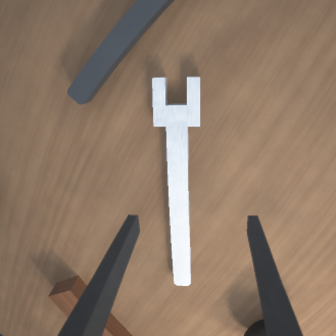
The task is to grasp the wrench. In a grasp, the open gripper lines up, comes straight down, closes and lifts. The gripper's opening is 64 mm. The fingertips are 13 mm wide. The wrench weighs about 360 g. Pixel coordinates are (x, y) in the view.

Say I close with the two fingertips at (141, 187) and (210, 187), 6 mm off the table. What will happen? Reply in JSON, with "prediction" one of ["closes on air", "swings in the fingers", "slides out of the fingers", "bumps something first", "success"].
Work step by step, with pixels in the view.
Way in: clear.
The fingers overlap it by 5 mm from their tips.
Width at the pads: 17 mm
Once gripped, the pads press on it head-on.
Weight: about 360 g
Center of mass: (178, 185), 2 mm horizontally from the middle of where it's gripped
The pads can hold that.
Answer: {"prediction": "success"}
